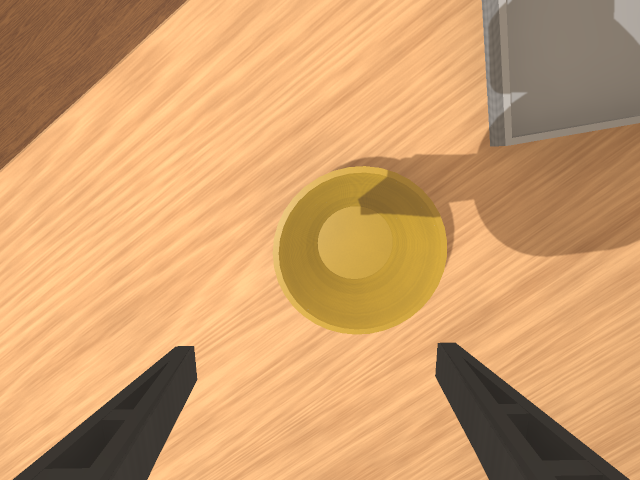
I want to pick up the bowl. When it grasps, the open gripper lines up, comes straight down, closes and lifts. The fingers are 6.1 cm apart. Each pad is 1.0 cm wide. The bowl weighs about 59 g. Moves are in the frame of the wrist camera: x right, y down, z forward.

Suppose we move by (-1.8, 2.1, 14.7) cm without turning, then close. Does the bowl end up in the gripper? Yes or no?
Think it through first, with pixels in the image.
Open fingertips: (244, 321) and (338, 320)
Their height above the table: 1.9 cm
Way in: a finger hits the bowl at (339, 332).
Answer: No
